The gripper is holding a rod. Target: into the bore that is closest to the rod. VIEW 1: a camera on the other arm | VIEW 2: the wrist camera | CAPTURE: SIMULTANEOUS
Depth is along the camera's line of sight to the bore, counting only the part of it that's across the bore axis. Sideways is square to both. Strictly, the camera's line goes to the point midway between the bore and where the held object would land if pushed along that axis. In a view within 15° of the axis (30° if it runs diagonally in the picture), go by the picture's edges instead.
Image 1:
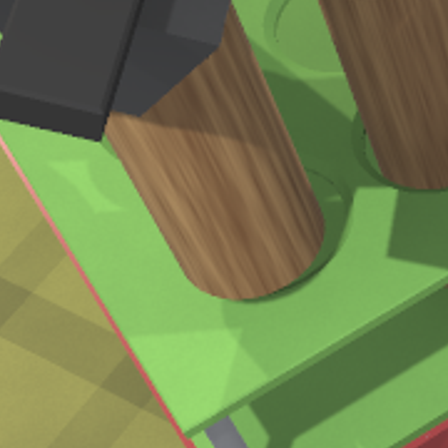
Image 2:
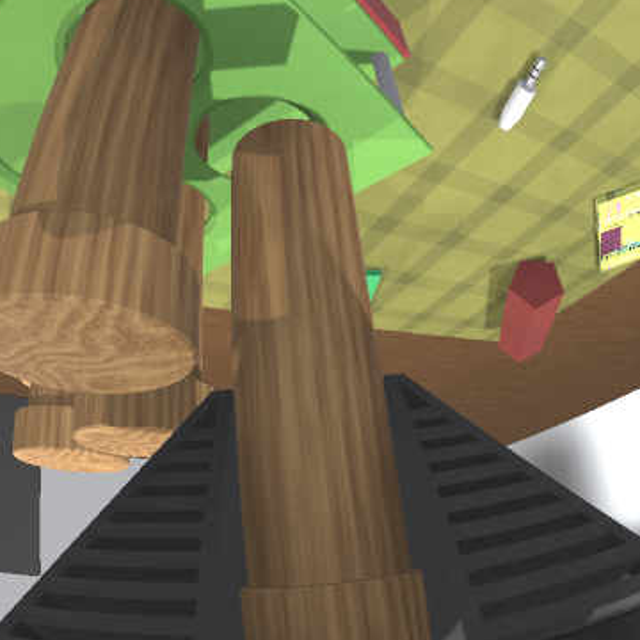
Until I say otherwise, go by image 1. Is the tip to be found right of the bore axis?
No
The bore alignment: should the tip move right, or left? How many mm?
3.3 mm right
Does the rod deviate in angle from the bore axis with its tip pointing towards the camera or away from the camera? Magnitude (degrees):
0°
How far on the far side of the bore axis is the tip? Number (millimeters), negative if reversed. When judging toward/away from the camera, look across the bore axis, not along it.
-7.2
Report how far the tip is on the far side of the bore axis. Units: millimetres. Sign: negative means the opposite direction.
-7.2
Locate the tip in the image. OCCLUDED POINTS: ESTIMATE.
(255, 245)
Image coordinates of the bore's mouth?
(264, 222)
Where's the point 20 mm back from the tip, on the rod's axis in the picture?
(220, 176)
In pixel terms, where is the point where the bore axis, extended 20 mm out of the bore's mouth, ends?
(231, 153)
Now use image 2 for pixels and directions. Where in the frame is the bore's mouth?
(255, 147)
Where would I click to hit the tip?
(288, 154)
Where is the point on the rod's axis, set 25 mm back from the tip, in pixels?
(295, 244)
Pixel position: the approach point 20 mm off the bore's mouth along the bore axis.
(256, 215)
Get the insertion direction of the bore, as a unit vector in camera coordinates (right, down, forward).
[-0.13, -0.84, 0.53]
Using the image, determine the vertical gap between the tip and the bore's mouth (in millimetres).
3.6
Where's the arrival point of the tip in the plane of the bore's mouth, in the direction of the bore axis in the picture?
(288, 143)
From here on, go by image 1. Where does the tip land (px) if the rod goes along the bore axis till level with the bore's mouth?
(260, 256)
